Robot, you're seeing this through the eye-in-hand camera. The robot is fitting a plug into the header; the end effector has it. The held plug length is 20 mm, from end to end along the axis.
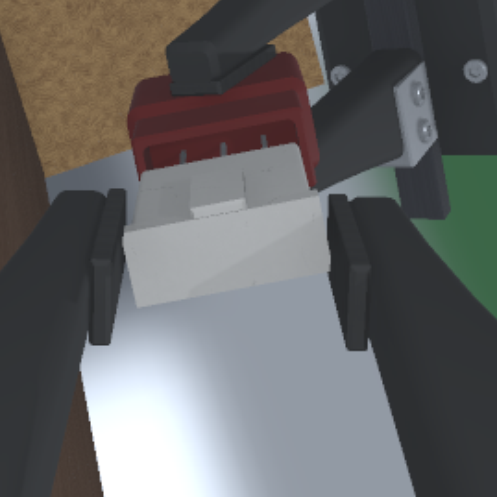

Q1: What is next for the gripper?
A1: It's lined up and straight, so push it straight in.
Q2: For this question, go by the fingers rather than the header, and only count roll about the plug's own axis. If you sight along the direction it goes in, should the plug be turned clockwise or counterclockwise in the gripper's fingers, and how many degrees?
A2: Clockwise, 13 degrees
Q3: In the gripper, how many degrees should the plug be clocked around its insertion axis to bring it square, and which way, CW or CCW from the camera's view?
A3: 13° CW
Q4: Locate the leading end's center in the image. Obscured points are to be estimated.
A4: [224, 187]
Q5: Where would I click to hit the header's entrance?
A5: [224, 163]
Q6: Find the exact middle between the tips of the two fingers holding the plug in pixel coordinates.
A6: [226, 226]
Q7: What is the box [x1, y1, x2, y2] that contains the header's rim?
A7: [141, 117, 306, 208]
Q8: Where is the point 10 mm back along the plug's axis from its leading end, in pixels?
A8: [225, 217]
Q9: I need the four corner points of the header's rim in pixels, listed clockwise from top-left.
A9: [141, 147], [294, 117], [306, 179], [154, 208]
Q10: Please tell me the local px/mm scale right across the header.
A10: 7.2
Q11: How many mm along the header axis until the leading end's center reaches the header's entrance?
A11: 9.1 mm
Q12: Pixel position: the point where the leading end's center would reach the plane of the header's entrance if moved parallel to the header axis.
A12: [224, 163]
